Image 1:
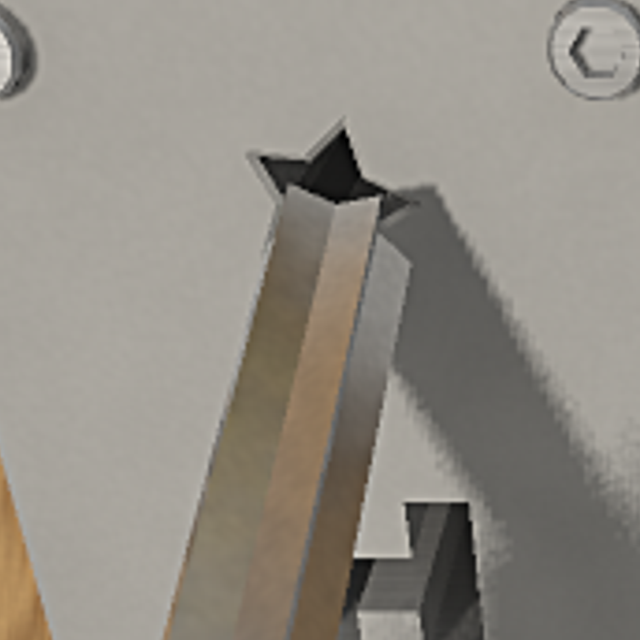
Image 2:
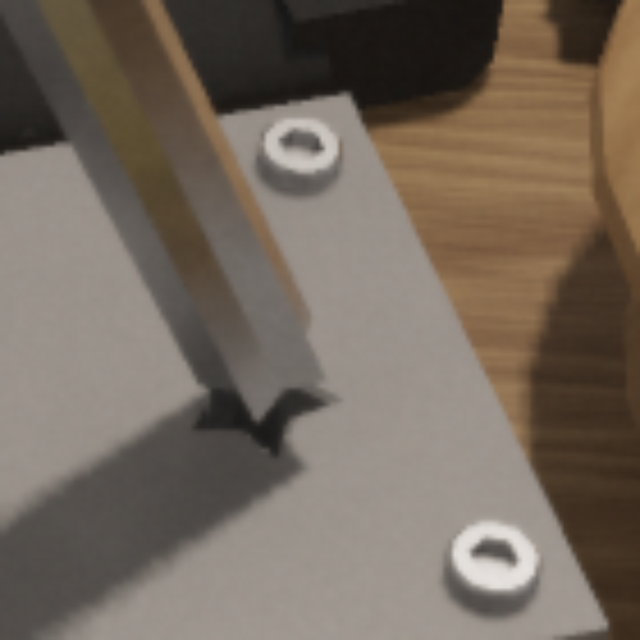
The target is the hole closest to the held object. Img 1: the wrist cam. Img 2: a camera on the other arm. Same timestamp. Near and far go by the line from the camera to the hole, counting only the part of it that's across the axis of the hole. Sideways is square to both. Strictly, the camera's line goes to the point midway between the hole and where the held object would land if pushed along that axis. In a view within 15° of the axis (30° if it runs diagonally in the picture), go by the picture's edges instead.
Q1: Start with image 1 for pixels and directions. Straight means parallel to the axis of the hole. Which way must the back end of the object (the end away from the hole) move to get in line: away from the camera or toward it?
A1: Toward it

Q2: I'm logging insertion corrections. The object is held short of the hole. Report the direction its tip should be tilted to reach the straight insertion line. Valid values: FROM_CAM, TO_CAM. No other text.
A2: FROM_CAM

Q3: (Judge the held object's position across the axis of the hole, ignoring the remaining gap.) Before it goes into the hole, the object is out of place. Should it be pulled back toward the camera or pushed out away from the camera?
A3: Pushed out

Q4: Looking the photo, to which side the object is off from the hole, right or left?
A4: Right

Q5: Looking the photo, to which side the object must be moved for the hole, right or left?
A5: Left

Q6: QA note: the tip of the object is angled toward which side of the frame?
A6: Left

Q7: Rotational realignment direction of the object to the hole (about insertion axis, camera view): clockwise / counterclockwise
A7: counterclockwise

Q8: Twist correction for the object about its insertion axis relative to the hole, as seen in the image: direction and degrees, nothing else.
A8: counterclockwise 27°
